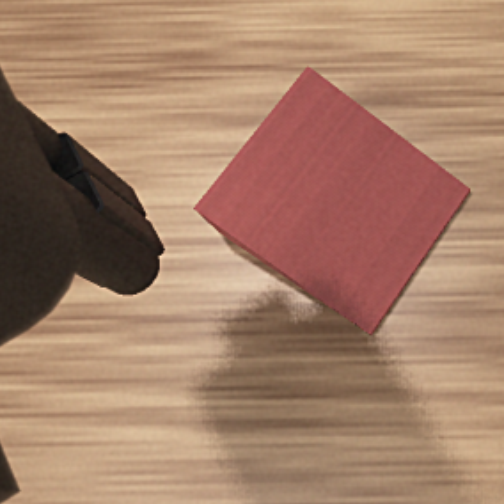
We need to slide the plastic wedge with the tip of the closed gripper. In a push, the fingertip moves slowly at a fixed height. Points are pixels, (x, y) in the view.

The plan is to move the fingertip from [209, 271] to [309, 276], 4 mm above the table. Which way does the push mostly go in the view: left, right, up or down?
right

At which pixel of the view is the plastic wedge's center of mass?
[320, 190]

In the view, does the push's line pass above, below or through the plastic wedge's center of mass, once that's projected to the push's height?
Below it

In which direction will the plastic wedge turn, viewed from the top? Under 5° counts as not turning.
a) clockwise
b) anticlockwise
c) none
b
